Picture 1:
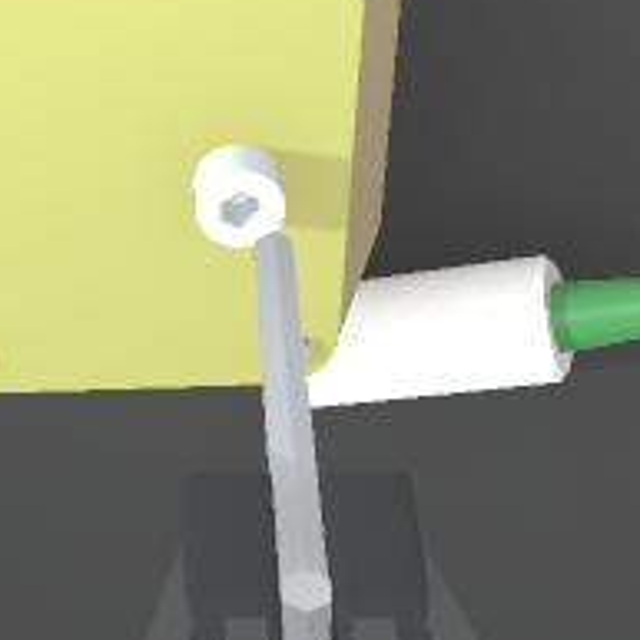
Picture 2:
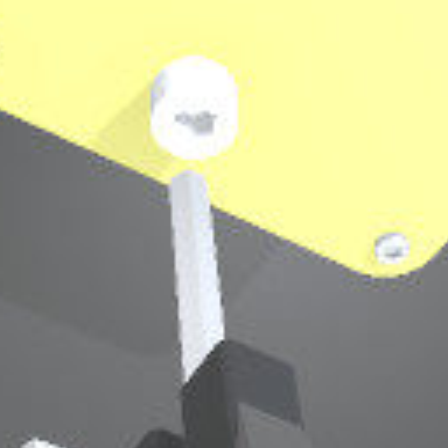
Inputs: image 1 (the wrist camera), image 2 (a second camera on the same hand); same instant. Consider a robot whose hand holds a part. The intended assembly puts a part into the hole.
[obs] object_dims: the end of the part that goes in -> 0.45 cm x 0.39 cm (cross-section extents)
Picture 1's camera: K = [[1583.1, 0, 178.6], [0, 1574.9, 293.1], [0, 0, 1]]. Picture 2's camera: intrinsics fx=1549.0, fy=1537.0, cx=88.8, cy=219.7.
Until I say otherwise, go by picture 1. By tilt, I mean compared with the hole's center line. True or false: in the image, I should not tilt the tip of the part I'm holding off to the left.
False

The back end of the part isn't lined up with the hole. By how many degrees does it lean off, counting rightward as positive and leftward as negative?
-3°

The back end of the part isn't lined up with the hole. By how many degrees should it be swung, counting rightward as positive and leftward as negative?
+3°

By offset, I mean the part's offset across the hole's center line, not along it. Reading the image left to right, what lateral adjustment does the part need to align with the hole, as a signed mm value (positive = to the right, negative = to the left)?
-3 mm
